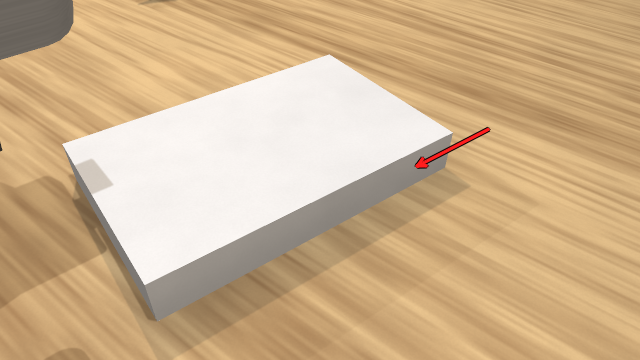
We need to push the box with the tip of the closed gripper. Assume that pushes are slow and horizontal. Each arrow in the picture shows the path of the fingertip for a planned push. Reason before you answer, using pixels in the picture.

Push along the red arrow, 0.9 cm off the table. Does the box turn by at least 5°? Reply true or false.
Center of mass: (263, 156)
Path: (488, 129) to (417, 165)
Looking along the push, its line passes 4.7 cm left of the center of mass.
Pushing on the left turns it clockwise.
Answer: true
